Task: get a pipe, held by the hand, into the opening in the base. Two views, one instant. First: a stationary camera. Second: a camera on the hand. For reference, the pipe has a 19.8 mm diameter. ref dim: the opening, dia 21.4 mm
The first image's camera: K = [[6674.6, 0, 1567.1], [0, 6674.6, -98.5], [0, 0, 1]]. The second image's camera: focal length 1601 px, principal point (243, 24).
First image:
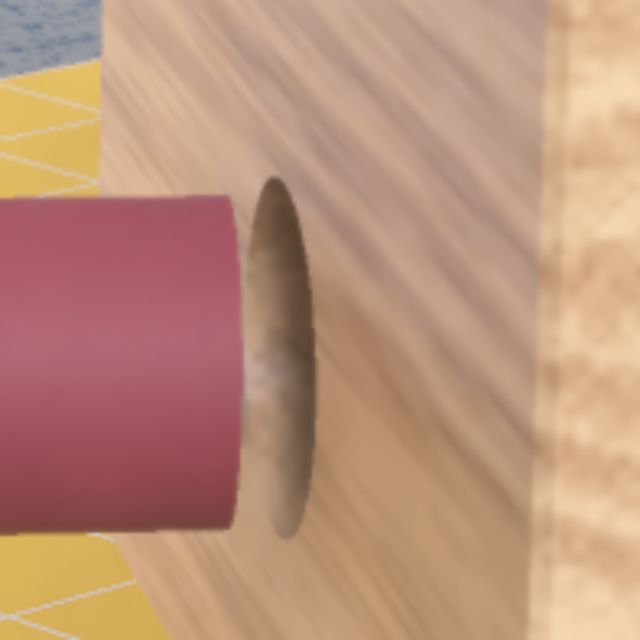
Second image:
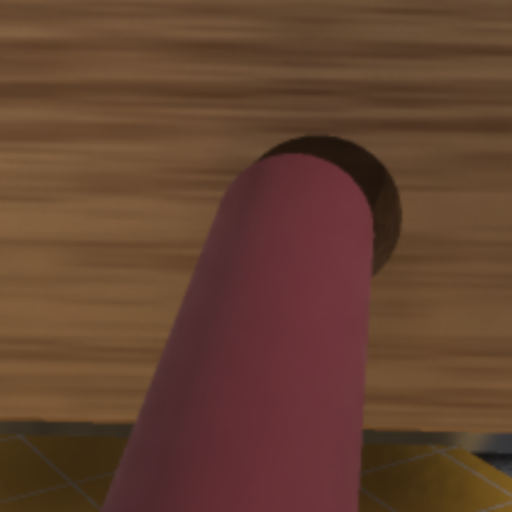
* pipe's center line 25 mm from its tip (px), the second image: (279, 299)
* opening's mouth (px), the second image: (317, 217)
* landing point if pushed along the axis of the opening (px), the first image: (269, 360)
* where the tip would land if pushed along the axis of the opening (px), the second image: (293, 223)
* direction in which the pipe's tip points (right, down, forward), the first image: [0.96, 0.00, 0.28]

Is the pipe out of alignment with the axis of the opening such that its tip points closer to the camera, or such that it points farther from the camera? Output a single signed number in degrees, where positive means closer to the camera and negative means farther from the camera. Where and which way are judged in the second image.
-1
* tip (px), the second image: (294, 230)
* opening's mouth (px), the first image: (279, 358)
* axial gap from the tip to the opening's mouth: 2.5 mm
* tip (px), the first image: (227, 362)
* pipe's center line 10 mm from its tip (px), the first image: (54, 365)

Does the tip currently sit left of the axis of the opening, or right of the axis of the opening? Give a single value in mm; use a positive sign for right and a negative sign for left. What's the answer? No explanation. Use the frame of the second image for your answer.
-3.1

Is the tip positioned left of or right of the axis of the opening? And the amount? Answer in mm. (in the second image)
3.1 mm left
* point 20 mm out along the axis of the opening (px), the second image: (325, 270)

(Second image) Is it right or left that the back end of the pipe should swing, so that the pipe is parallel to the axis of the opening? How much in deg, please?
6° right

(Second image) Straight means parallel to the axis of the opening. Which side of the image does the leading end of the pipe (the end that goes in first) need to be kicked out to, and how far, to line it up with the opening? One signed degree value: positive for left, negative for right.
6°
